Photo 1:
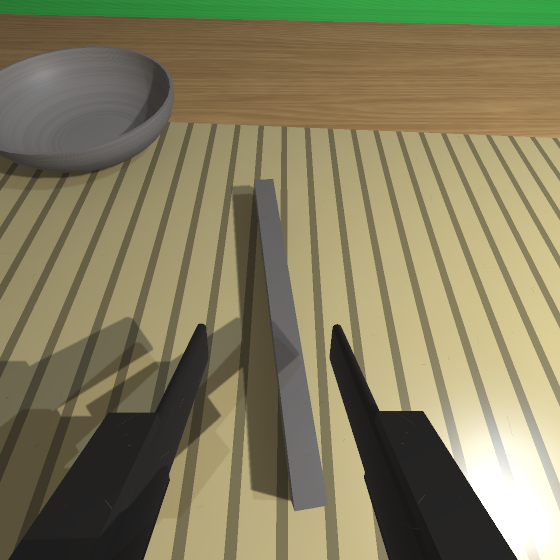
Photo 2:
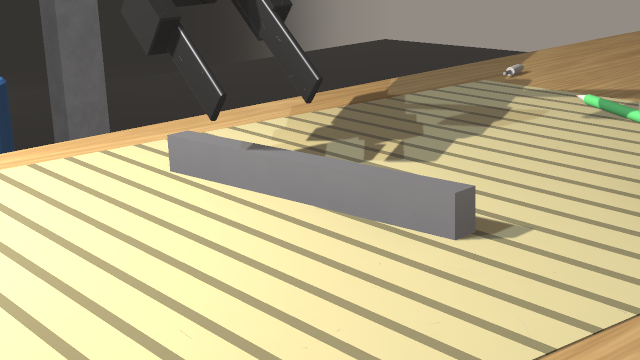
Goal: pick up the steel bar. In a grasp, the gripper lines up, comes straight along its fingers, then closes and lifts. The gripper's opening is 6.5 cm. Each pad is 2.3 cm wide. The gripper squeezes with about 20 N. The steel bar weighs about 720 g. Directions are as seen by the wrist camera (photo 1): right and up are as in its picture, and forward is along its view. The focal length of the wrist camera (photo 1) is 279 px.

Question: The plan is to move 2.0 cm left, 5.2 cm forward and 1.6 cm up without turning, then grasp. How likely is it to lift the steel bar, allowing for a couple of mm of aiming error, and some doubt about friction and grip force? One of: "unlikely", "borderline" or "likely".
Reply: unlikely

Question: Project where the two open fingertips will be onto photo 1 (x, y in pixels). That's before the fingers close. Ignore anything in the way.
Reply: (198, 303) and (289, 303)
